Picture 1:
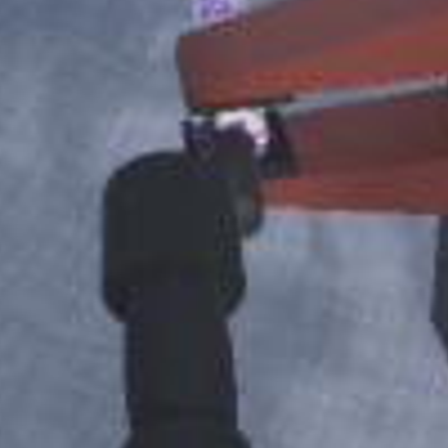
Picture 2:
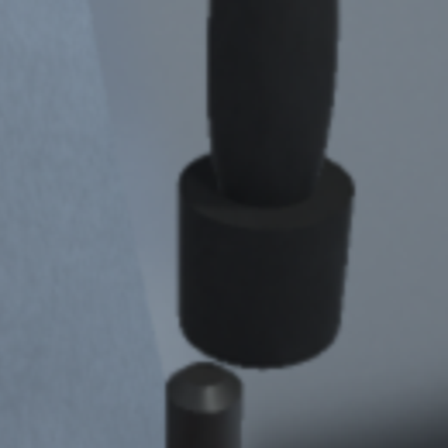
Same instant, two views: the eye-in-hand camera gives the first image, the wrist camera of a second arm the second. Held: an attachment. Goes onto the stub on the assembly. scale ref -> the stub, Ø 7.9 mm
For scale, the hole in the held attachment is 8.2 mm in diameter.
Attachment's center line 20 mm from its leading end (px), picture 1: [174, 302]
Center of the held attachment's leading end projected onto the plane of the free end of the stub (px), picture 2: [259, 323]
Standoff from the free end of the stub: 1 mm
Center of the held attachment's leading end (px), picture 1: [167, 201]
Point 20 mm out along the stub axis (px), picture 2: [208, 202]
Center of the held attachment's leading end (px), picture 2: [259, 319]
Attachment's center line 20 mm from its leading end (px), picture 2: [267, 160]
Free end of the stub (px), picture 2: [204, 373]
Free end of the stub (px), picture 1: [237, 228]

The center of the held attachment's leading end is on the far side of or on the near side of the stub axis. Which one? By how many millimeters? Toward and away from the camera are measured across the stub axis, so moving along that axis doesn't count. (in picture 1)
Near side, 6 mm

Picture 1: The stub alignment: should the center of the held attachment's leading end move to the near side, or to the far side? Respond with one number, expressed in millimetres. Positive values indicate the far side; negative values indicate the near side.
6

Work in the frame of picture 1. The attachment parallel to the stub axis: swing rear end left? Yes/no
Yes

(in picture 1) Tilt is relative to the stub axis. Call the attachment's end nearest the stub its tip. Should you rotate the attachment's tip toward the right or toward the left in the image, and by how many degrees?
Toward the right, 3°
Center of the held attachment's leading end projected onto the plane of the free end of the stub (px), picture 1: [167, 199]
